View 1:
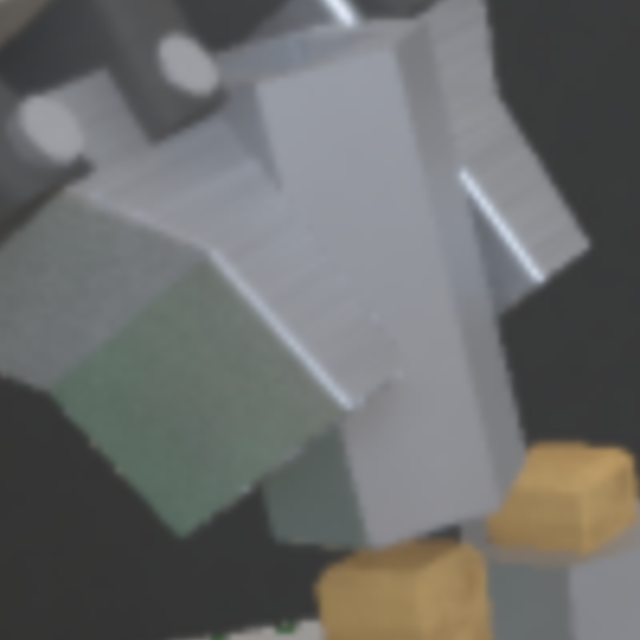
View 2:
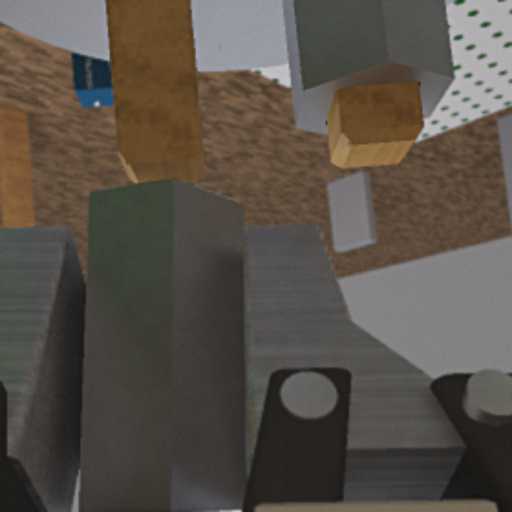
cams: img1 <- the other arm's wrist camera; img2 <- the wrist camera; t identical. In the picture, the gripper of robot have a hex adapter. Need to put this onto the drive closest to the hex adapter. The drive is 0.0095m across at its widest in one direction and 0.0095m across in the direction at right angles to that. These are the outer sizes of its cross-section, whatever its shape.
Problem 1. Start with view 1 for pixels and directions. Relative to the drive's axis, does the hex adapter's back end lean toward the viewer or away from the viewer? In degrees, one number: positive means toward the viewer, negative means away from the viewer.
1
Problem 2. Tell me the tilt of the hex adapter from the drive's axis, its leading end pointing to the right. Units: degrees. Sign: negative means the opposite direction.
7
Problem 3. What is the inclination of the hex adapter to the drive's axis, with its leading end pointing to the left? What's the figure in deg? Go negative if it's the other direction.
-7
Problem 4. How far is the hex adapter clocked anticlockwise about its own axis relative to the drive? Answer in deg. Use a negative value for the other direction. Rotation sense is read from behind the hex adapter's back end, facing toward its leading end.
-13
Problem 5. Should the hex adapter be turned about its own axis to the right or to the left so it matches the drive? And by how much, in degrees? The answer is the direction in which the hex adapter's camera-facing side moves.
right, 13 degrees
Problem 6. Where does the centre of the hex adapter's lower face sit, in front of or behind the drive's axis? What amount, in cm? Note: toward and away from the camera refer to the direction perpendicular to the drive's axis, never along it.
in front, 0.12 cm
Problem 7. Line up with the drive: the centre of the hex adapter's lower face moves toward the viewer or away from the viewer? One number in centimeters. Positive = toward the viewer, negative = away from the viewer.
-0.12
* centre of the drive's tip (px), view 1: (399, 554)
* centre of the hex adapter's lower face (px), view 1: (403, 502)
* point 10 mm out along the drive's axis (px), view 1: (385, 426)
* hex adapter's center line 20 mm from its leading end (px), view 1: (340, 245)
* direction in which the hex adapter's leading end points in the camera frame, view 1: [0.20, 0.93, 0.30]
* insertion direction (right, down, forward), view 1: [0.08, 0.96, 0.28]
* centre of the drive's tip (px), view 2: (165, 173)
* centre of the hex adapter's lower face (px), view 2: (164, 212)
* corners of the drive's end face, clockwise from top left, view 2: (125, 163), (196, 157), (201, 181), (137, 187)
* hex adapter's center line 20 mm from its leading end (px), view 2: (162, 379)
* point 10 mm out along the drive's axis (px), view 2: (172, 256)
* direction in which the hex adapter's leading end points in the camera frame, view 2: [-0.02, -0.98, 0.19]
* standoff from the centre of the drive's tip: 0.43 cm
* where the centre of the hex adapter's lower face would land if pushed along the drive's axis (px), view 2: (161, 177)
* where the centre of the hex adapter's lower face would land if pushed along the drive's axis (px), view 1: (409, 558)
